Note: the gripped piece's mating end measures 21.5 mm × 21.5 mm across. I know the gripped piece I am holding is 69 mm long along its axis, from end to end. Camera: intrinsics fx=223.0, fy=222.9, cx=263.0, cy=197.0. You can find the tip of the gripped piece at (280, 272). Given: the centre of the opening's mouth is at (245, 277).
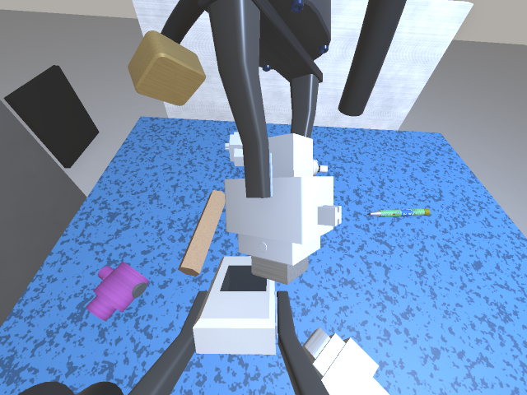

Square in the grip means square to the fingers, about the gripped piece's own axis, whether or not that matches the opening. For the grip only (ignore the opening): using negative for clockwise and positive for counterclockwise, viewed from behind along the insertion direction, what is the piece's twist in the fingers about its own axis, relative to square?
-6°
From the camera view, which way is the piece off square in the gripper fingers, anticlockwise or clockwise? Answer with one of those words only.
clockwise
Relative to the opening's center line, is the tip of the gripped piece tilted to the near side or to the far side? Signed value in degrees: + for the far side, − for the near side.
-11
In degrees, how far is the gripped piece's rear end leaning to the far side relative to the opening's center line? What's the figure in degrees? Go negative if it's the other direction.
11
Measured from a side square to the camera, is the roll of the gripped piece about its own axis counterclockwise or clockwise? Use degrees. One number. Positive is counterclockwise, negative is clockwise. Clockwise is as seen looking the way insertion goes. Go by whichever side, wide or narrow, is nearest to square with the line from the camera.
-33
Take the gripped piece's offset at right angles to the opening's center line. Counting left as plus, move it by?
18.6 mm
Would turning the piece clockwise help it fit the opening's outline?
No.
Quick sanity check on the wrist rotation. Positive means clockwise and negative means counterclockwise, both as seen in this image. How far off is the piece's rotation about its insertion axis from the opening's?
34°
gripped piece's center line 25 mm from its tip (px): (279, 225)
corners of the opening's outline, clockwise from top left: (228, 265), (267, 265), (266, 291), (219, 291)
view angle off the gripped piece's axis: 67°
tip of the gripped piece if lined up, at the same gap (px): (245, 272)
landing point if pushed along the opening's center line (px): (280, 277)
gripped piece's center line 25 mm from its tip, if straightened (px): (279, 228)
